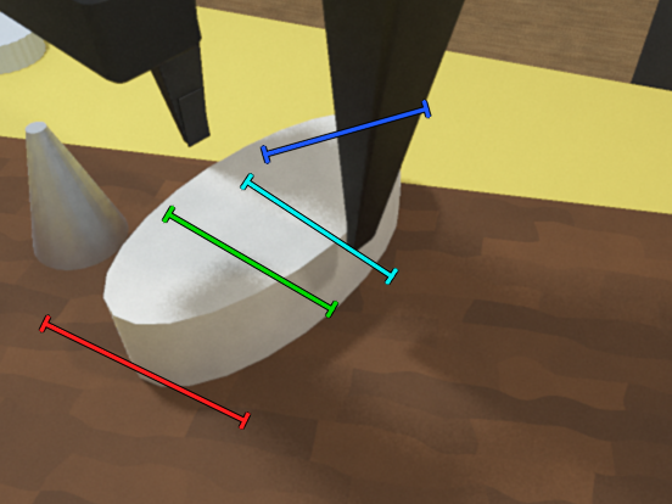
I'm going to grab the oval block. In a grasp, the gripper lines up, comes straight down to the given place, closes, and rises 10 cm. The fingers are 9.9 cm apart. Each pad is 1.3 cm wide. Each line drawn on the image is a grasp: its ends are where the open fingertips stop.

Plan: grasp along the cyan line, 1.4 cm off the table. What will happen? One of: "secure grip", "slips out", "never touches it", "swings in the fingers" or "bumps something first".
secure grip
